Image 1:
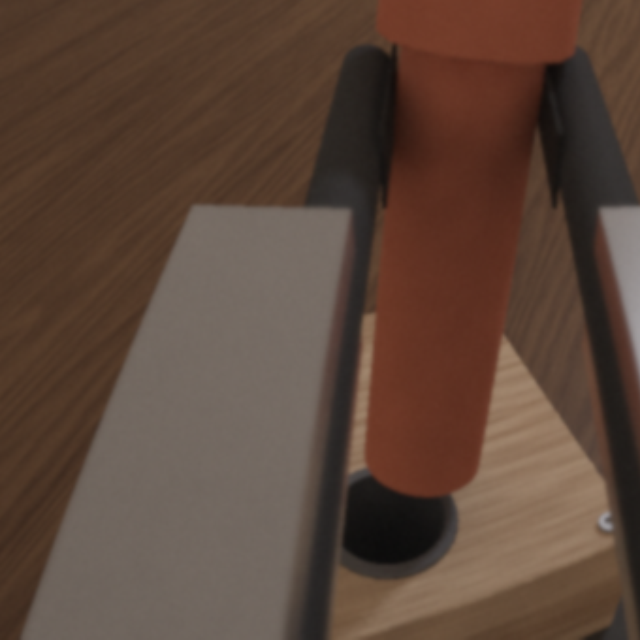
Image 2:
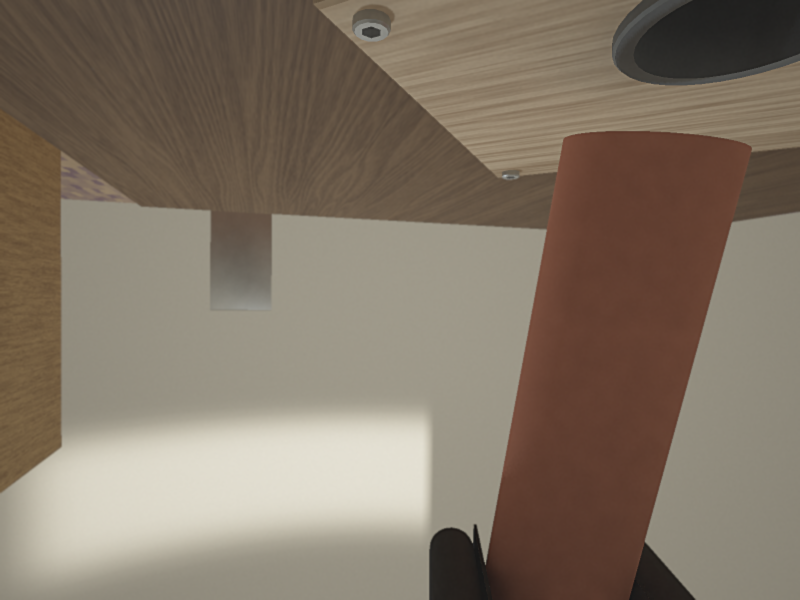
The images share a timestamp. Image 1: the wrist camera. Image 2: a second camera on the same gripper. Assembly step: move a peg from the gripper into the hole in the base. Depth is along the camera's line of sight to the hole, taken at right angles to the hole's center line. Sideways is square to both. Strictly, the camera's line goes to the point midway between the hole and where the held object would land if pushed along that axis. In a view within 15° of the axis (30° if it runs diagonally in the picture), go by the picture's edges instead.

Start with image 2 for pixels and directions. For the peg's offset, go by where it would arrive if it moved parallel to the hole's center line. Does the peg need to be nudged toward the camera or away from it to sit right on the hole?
Toward it
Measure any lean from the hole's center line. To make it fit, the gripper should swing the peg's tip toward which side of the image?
Left
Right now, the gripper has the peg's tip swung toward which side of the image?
Right
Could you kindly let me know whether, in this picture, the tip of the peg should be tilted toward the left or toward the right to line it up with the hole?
The tip should be tilted toward the left.
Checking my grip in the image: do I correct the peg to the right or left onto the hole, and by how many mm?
Right, 11 mm
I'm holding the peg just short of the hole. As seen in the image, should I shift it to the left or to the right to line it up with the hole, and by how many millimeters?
To the right, 11 mm
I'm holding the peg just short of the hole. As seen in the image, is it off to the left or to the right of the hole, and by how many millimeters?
To the left, 11 mm
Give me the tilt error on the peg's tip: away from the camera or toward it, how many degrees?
Toward the camera, 7°
